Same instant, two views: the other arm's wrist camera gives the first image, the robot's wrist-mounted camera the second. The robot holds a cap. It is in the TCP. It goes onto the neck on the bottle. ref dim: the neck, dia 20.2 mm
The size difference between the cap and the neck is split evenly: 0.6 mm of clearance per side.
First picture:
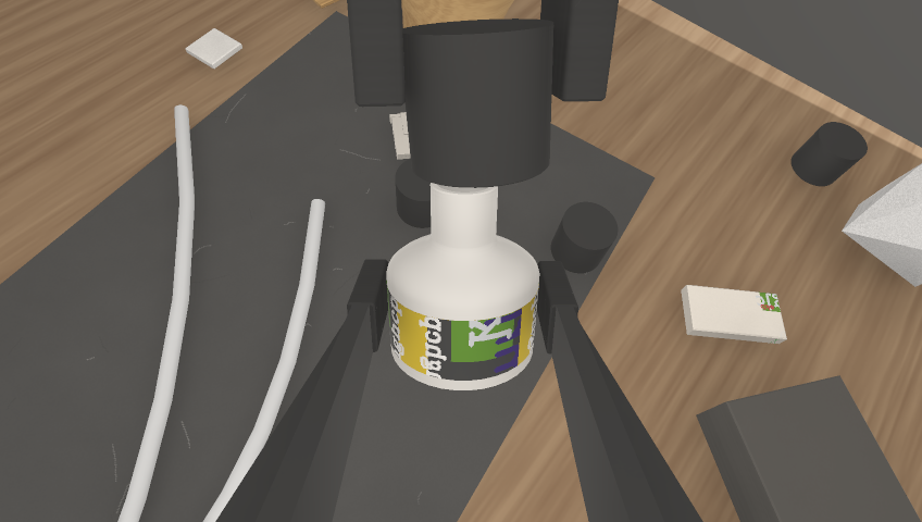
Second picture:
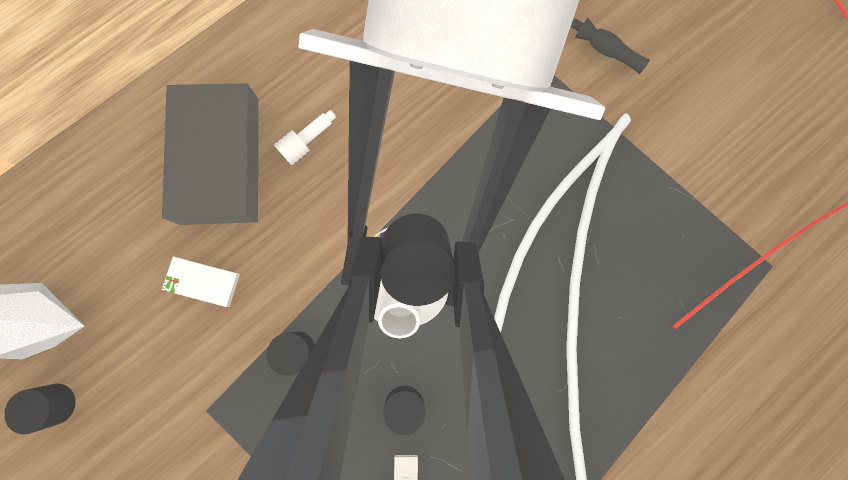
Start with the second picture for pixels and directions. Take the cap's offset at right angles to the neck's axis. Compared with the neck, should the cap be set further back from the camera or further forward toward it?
Further back

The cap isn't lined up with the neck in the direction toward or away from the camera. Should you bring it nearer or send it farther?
Farther

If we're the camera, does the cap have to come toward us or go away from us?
away from us

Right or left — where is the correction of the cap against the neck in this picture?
Left

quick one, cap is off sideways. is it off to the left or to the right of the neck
to the right

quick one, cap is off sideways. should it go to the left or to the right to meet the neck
to the left

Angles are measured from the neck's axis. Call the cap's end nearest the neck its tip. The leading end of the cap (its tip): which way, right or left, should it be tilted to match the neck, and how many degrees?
Right, 4°
